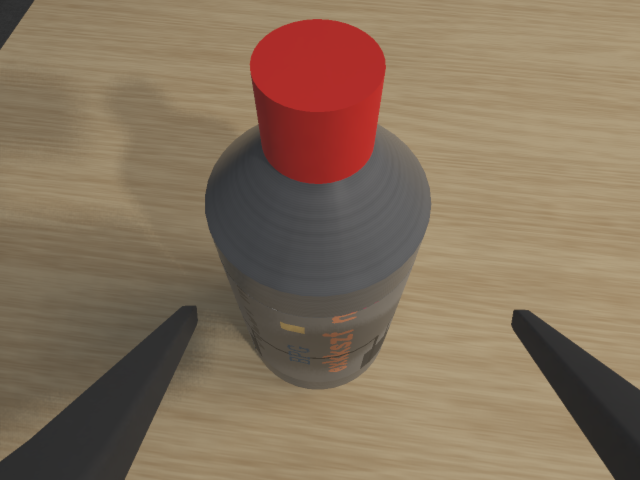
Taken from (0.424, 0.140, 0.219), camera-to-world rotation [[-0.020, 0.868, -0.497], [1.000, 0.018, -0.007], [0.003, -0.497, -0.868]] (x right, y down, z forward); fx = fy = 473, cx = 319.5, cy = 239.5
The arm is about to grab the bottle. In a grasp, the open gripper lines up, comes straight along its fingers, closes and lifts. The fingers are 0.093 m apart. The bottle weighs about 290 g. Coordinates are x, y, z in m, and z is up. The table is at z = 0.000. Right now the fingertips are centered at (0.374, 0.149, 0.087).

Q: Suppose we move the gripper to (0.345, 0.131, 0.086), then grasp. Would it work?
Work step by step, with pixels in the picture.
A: Open fingertips: (154, 231) and (439, 234)
Their height above the table: 0.086 m
Way in: clear.
The fingers overlap it by 0.037 m from their tips.
Width at the pads: 0.065 m
Once gripped, the pads press on it head-on.
Weight: about 290 g
Center of mass: (318, 262)
The pads can hold that.
Answer: Yes

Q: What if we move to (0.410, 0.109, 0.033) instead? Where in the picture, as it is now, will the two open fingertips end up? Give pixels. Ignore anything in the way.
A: (102, 462) and (363, 465)

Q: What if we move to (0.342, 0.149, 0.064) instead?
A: (223, 253) and (474, 256)

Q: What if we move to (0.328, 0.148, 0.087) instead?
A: (213, 188) and (484, 191)

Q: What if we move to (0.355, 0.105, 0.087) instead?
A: (66, 253) and (360, 257)

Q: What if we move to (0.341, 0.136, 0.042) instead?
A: (200, 275) and (426, 278)

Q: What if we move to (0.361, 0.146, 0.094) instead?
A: (187, 262) and (501, 266)
